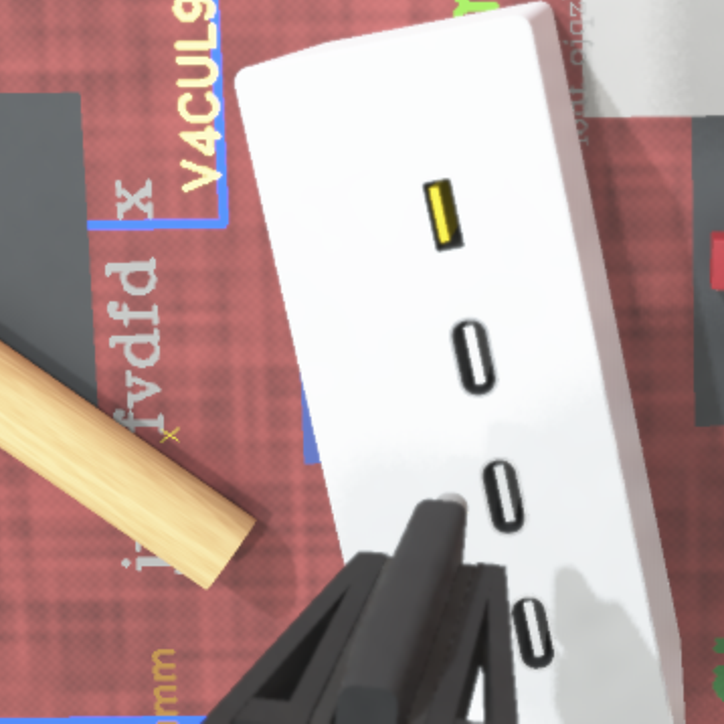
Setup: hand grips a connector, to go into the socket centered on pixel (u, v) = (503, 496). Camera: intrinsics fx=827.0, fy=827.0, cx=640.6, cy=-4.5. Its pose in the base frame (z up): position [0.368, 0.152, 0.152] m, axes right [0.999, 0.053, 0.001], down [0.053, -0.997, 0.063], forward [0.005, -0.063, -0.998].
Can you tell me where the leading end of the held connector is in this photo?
[448, 533]
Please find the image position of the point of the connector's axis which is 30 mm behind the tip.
[385, 700]
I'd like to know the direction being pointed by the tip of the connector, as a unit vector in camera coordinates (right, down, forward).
[0.01, 0.00, 1.00]
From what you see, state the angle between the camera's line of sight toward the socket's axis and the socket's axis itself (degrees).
36°
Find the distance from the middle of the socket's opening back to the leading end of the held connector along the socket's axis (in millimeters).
20 mm
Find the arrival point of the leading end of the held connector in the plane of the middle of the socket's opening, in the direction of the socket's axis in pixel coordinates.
[475, 451]
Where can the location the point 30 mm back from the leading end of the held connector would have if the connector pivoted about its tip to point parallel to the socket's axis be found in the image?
[389, 717]
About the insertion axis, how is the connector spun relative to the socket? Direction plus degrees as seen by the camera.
CW 16°
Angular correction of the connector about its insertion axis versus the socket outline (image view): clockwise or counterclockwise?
counterclockwise
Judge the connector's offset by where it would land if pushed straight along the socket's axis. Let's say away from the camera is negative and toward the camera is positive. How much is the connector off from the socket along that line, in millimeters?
+7 mm
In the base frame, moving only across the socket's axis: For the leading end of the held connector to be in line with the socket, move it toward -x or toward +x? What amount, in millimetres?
+x, 5 mm
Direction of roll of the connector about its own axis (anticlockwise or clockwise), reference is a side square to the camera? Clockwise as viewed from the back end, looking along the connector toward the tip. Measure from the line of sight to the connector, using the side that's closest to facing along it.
anticlockwise
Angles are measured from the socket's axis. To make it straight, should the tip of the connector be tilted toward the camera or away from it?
The tip should be tilted 3° toward the camera.
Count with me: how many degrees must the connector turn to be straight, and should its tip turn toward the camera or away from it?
3 degrees, toward the camera.
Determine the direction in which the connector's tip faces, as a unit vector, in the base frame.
[0.02, -0.06, -1.00]
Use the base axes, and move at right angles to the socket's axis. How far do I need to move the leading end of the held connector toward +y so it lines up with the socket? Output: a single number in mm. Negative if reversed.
-8
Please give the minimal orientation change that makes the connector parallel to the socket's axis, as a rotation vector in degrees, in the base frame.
[4, 1, 0]
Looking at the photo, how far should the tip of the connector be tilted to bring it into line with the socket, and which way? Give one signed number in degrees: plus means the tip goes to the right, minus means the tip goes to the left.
-2°
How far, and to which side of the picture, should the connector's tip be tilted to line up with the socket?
2° to the left
